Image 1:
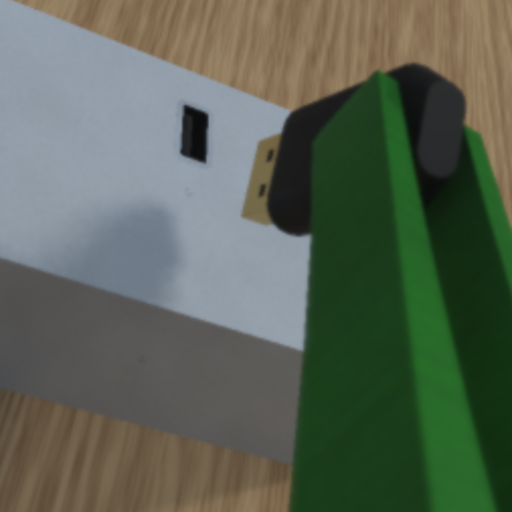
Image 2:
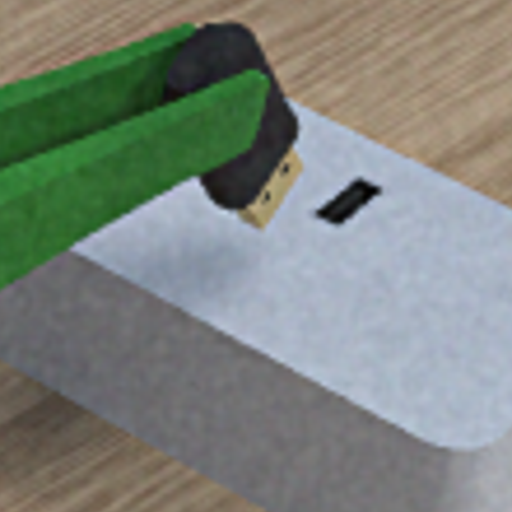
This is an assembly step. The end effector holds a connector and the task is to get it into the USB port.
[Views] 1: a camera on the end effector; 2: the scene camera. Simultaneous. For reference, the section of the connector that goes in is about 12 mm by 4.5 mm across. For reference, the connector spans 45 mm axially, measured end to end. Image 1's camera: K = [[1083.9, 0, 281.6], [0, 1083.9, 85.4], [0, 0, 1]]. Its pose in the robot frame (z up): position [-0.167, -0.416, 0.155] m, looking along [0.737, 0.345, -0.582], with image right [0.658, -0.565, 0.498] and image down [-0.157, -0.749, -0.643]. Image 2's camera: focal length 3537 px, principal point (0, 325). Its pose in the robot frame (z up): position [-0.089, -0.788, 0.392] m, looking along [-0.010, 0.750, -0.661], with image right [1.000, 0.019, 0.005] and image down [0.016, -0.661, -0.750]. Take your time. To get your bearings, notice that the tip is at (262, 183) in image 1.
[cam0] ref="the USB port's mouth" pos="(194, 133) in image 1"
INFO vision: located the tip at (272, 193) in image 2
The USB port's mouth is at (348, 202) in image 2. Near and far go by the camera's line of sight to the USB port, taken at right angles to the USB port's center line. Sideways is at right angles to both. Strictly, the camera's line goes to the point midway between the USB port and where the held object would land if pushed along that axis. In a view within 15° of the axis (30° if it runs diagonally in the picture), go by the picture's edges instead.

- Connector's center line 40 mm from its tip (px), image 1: (415, 136)
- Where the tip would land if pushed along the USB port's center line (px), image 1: (203, 254)

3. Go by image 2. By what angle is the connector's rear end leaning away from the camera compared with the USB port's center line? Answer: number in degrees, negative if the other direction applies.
-26

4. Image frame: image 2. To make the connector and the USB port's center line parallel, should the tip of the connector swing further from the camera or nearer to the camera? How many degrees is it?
Nearer, 26°
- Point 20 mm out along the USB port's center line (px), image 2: (357, 103)
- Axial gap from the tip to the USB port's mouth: 19.0 mm
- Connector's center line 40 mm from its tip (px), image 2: (206, 74)
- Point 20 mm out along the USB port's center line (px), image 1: (249, 58)

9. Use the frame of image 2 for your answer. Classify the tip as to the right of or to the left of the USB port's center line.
Left

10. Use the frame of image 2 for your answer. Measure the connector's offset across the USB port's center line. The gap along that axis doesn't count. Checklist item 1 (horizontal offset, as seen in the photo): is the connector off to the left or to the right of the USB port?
Left
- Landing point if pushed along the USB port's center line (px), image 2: (265, 288)
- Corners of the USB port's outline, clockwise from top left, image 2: (312, 214), (358, 177), (384, 190), (338, 227)

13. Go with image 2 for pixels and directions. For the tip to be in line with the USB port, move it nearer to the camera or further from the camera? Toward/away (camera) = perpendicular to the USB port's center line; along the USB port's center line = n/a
Further

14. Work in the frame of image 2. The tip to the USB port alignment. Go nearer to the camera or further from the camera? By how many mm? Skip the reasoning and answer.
Further, 22.8 mm
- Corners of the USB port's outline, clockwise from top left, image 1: (183, 103), (208, 113), (206, 164), (180, 154)

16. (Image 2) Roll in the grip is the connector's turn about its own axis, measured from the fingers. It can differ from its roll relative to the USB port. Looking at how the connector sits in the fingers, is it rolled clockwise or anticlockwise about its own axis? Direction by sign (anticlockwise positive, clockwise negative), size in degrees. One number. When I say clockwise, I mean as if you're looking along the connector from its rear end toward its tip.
10
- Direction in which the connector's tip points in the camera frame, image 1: [-0.46, 0.21, 0.86]

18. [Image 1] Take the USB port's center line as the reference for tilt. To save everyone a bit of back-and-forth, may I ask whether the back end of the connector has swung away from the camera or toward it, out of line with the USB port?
Toward

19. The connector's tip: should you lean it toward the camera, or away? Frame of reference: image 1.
toward
